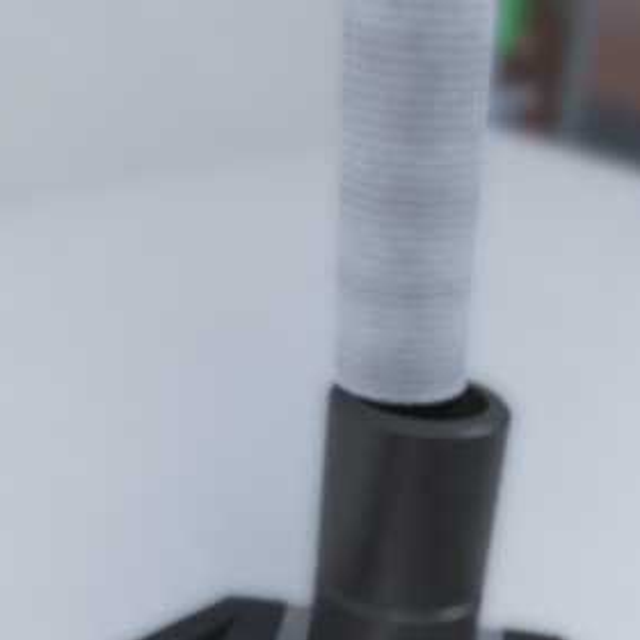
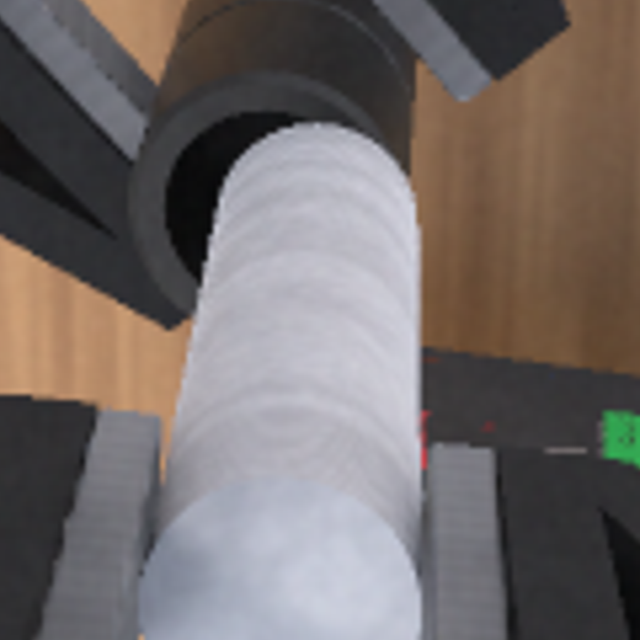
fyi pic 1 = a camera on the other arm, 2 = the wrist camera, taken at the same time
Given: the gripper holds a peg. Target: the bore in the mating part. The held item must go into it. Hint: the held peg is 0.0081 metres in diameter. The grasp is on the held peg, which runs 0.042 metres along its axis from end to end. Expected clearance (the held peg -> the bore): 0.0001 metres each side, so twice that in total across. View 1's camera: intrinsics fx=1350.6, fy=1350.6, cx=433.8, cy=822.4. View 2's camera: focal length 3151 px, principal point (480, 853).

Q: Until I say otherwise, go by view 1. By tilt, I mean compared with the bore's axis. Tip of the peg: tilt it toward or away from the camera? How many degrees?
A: Toward, 2°

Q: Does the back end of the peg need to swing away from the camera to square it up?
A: Yes

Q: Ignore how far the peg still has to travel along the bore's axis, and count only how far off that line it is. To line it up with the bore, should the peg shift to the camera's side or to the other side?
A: the camera's side

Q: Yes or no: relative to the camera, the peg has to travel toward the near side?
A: Yes

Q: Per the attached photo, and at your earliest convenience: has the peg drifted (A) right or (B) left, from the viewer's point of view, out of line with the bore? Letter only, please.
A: B

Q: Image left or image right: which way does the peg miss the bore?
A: Image left

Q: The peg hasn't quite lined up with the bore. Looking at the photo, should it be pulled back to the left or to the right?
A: It should be pulled back to the right.

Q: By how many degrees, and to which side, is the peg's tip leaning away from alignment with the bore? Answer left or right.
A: 3 degrees, right

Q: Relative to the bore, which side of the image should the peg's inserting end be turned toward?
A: Left

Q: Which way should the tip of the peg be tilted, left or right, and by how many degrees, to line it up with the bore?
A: Left, 3 degrees
